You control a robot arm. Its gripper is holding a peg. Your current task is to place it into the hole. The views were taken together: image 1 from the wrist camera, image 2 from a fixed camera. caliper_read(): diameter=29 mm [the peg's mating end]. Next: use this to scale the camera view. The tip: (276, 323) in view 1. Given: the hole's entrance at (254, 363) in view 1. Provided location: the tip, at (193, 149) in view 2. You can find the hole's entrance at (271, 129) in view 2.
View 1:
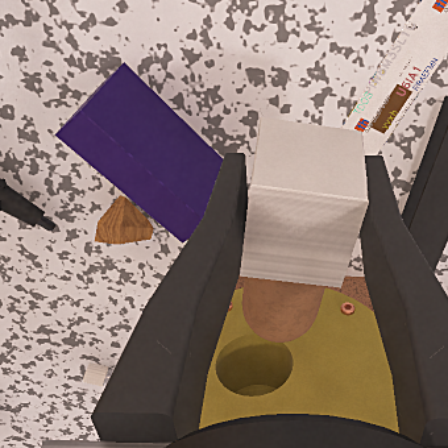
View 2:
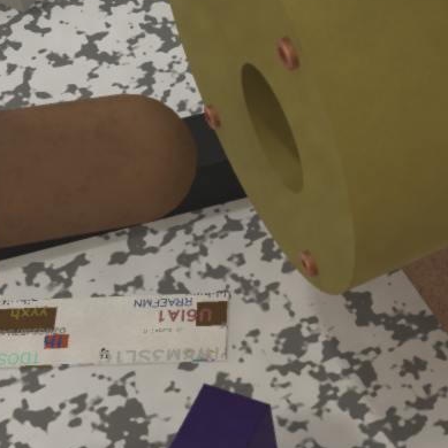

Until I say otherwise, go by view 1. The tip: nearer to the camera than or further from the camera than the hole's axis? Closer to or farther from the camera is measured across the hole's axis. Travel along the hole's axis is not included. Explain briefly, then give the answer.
View 1: tip at (276, 323), hole at (254, 363)
View 2: tip at (193, 149), hole at (271, 129)
Let g be the gap along the axis, d the offset away from view 1's camera, and s the offset to the right in view 1
s ≈ 9.1 mm
In view 1 it looks 14.1 mm out along the axis: 0.64 g + 0.77 d - 0.02 s = 14.1
In view 2 it looks 18.1 mm out along the axis: 0.97 g + 0.17 d + 0.18 s = 18.1
Solving: g = 16.1 mm, d = 5.2 mm
Answer: Further
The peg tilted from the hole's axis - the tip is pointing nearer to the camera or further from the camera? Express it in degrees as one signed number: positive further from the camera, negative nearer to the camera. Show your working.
If it were straight, the peg would be seen about 44° from end-on
It's seen about 34° from end-on
Its tail end leans 44 - 34 = 10° nearer to the camera, so its tip points further from the camera
Answer: 10
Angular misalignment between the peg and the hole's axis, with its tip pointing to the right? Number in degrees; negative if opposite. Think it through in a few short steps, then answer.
Tip at (276, 323)
50 mm back along its center line: (293, 238)
If it were straight, that would be at (274, 220)
The difference has a component of 17.8 px to the right
At about 2.97 px/mm, that's 17.8 / 2.97 = 6.0 mm
Its tail end leans asin(6.0 / 50) = 7° that way, so its tip points to the left
Answer: -7
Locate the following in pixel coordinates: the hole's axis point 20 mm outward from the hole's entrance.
(252, 328)
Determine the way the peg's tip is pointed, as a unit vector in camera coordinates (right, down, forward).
[-0.15, 0.72, 0.67]
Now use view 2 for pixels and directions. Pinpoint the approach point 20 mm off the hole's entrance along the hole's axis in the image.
(188, 162)
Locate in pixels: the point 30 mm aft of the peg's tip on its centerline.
(59, 170)
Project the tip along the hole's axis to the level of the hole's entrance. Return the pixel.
(257, 124)
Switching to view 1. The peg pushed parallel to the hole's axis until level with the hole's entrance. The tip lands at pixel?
(276, 351)
